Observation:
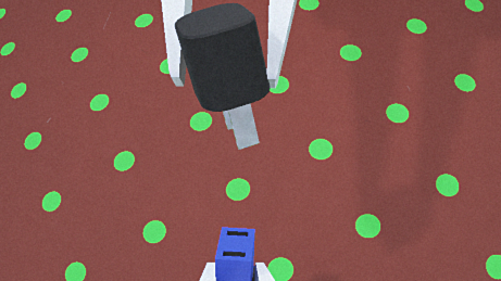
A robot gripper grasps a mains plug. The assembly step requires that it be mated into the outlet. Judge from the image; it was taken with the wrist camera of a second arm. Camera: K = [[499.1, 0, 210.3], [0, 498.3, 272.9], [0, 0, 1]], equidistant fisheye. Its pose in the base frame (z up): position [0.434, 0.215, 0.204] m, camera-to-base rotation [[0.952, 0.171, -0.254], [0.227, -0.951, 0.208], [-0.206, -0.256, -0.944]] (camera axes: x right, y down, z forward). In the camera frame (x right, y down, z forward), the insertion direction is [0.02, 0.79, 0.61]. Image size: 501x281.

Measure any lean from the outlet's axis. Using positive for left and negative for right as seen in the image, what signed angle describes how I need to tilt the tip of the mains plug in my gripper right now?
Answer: 12°

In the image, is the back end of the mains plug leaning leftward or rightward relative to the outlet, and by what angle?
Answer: Leftward, 12°

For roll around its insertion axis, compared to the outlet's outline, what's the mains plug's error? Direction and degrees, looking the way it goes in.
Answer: Counterclockwise 19°

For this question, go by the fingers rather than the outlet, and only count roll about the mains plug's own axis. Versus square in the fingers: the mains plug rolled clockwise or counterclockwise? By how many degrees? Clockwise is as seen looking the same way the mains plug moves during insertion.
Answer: Counterclockwise, 20°

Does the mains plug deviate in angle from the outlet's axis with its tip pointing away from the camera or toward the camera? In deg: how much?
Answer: Away, 10°

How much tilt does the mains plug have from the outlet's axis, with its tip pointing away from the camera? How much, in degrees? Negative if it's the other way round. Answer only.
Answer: +10

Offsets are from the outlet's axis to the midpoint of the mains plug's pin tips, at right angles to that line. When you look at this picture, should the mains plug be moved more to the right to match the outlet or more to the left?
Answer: left

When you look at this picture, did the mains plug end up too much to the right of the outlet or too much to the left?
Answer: right

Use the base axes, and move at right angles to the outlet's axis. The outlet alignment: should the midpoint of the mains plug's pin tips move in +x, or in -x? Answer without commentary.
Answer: -x

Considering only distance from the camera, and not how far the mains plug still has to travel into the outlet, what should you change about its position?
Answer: Move it farther from the camera

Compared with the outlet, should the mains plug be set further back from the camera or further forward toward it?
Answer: Further back

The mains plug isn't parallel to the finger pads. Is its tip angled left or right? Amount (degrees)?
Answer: Right, 11°

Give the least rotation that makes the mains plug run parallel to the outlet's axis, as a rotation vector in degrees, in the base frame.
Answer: [-13, 7, -6]

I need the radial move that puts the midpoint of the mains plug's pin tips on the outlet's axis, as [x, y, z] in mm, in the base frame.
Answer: [-2.4, 1.2, -1.0]

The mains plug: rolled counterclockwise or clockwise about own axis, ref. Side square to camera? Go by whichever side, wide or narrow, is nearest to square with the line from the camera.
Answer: Counterclockwise

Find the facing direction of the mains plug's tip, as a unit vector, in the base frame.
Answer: [0.16, -0.43, -0.89]
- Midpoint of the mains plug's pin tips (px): (242, 135)
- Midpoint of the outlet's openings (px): (235, 243)
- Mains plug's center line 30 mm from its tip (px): (219, 46)
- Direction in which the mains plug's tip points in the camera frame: [0.24, 0.66, 0.71]
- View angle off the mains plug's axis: 59°

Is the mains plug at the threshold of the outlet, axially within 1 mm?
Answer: No
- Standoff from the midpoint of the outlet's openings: 40.8 mm
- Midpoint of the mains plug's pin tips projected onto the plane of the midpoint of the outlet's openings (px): (241, 247)
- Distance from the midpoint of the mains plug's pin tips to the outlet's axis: 2.9 mm
